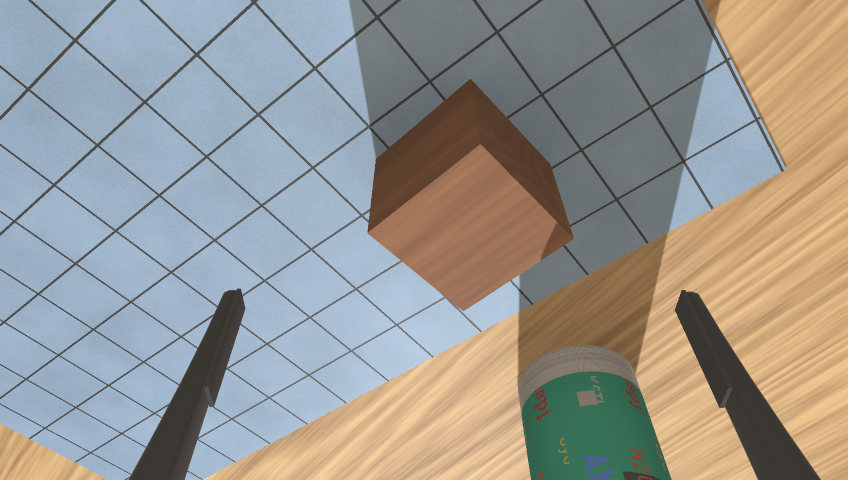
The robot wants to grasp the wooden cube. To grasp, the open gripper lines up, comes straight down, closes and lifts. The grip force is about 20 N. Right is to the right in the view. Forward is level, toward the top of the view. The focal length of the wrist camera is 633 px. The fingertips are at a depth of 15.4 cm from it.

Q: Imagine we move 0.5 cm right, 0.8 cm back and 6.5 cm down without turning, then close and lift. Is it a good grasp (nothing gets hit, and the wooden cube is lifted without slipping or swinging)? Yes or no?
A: Yes

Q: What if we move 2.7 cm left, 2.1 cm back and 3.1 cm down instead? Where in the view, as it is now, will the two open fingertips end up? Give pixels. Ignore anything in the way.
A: [189, 280] and [539, 281]
